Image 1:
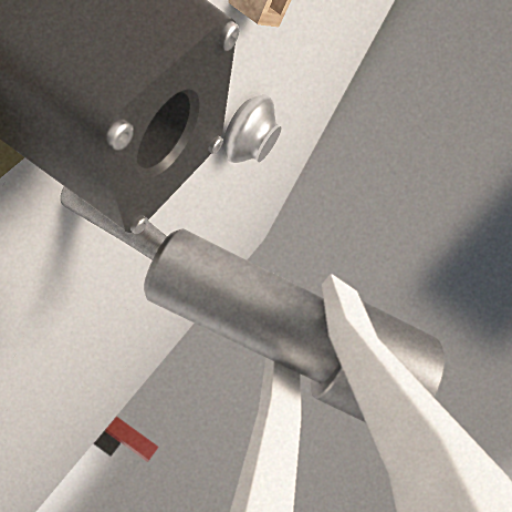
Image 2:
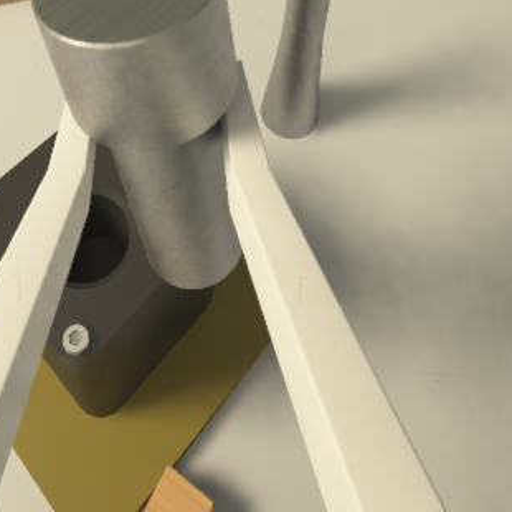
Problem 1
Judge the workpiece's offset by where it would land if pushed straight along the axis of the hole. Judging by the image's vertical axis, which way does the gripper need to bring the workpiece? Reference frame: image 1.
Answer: Up
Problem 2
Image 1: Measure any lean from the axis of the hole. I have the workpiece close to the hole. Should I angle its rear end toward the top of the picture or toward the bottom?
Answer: Bottom
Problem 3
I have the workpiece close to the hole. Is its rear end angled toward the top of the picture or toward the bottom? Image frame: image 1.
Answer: Top
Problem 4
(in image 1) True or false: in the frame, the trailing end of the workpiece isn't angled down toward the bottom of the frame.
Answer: True
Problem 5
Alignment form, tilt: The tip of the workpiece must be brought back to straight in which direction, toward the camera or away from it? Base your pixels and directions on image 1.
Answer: The tip must be brought back 4° away from the camera.
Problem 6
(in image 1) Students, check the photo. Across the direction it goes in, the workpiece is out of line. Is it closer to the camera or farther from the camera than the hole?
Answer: Farther
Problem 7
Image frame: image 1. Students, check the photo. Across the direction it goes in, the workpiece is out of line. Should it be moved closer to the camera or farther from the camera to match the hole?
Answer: Closer
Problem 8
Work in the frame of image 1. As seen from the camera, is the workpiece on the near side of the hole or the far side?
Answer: far
